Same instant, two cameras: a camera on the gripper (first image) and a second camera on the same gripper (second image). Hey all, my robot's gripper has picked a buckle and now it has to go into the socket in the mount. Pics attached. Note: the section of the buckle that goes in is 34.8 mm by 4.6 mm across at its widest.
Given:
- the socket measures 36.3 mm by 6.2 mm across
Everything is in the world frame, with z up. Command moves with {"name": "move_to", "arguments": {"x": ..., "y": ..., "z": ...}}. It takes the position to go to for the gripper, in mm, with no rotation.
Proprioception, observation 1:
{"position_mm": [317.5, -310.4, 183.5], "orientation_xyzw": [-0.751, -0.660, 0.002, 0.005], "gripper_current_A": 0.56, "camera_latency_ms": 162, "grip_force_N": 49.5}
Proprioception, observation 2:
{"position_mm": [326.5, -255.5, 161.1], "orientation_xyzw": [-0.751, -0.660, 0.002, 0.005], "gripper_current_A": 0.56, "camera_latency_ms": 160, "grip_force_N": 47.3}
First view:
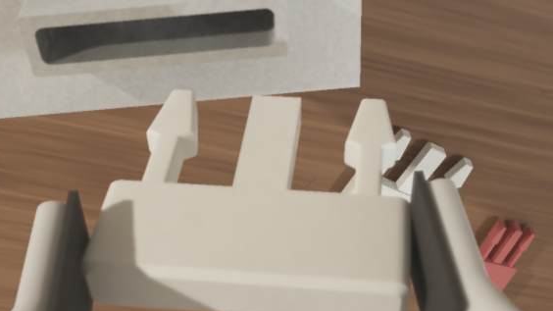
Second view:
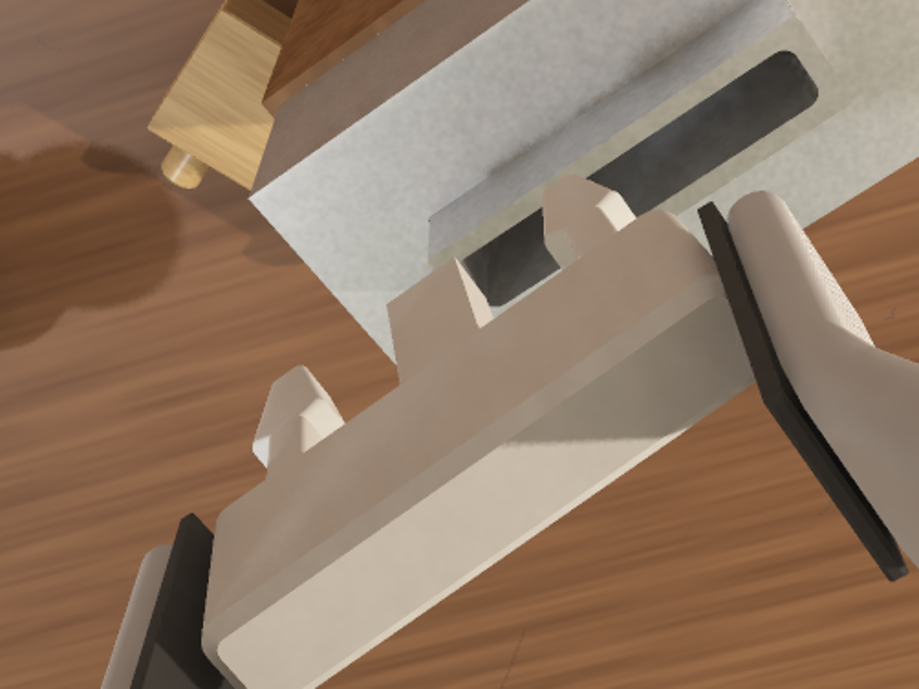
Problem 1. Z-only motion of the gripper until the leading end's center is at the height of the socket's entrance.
{"name": "move_to", "arguments": {"x": 326.5, "y": -255.5, "z": 148.8}}
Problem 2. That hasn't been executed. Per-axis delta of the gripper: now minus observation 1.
[9.0, 54.9, -22.4]
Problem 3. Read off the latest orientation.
[-0.751, -0.660, 0.002, 0.005]
